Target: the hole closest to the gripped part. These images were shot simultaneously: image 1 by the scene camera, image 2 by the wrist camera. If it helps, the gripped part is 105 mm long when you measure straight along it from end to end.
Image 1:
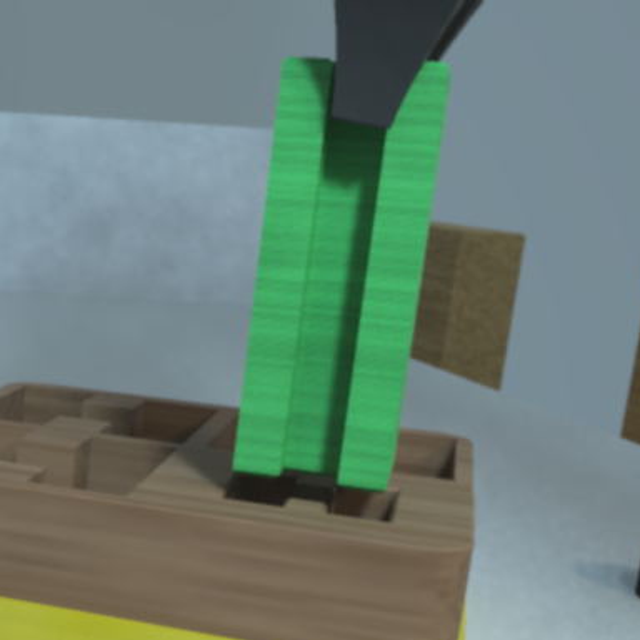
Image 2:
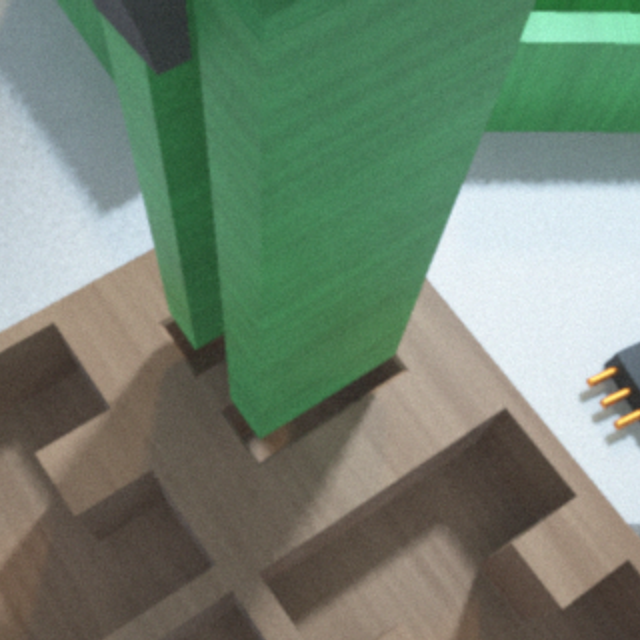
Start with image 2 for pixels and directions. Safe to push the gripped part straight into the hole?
Yes. It's lined up and straight, so guide it straight in.
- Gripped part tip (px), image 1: (314,470)
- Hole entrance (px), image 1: (311,492)
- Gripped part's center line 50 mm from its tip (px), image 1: (340,284)
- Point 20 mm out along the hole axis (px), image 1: (320,420)
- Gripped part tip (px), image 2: (282,335)
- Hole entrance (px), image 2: (283,346)
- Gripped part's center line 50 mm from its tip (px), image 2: (291,194)
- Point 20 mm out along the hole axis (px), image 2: (286,304)
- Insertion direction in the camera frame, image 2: [-0.05, 0.28, 0.96]
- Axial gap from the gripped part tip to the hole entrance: 6.1 mm
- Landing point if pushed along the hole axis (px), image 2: (281,347)
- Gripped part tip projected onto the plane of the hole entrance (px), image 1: (311,492)
